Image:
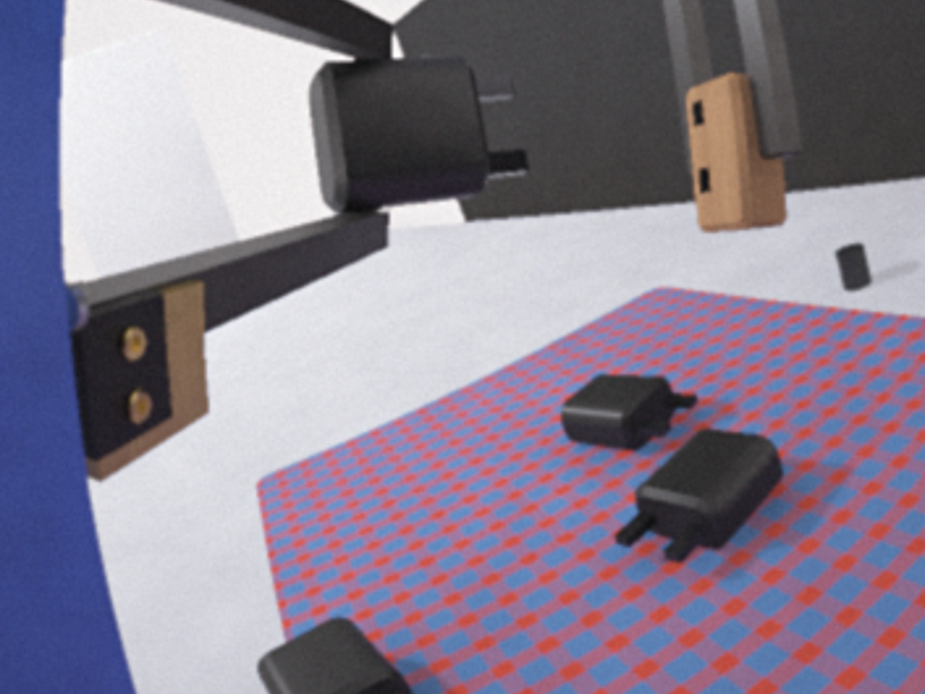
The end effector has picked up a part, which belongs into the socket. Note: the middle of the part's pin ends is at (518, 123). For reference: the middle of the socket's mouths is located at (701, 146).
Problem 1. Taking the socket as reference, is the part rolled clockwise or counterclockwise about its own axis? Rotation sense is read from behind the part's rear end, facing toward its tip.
counterclockwise

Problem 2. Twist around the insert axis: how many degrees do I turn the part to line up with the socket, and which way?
4°, clockwise

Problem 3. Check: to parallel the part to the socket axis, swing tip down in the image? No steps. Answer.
yes

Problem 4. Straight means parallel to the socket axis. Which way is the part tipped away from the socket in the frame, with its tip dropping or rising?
rising

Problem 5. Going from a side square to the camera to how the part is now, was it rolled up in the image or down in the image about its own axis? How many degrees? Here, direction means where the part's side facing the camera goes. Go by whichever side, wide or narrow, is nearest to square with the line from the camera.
up, 14°

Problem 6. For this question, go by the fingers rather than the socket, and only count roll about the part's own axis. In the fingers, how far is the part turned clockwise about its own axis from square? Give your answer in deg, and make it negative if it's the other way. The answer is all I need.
-15

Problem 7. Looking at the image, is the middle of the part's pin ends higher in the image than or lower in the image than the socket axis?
higher

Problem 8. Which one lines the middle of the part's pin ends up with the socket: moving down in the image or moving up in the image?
down
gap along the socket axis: 65.2 mm
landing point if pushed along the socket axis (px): (697, 129)
